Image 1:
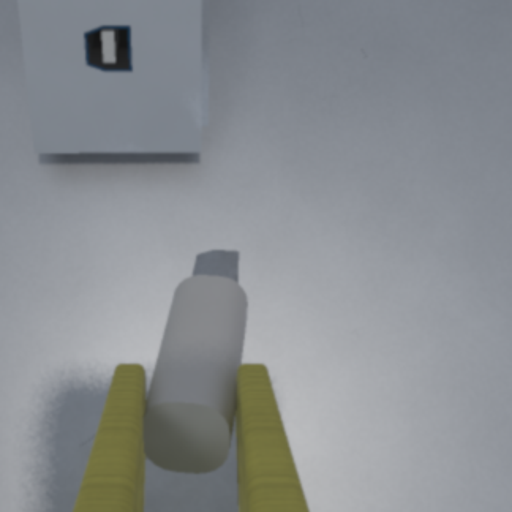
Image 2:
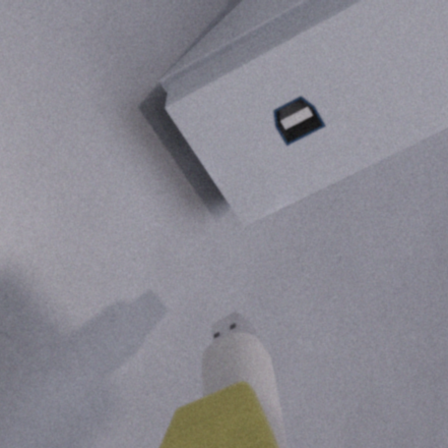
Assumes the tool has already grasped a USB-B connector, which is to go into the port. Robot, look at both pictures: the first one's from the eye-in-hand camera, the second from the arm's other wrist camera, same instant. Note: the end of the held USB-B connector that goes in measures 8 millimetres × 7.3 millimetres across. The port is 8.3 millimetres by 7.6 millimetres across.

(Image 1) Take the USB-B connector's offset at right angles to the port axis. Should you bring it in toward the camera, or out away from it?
In toward the camera
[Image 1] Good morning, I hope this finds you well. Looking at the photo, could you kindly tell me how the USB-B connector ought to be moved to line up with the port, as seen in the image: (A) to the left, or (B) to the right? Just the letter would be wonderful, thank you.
A
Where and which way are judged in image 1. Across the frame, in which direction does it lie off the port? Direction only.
right
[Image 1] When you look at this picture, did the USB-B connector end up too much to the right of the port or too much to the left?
right
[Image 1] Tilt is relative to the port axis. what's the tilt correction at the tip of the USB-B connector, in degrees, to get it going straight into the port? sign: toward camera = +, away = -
+8°
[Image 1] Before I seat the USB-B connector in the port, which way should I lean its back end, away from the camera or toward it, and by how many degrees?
Away from the camera, by 8 degrees.
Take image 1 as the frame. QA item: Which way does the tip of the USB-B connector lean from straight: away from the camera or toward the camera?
The tip leans 8° away from the camera.
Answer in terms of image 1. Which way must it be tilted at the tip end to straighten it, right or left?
left
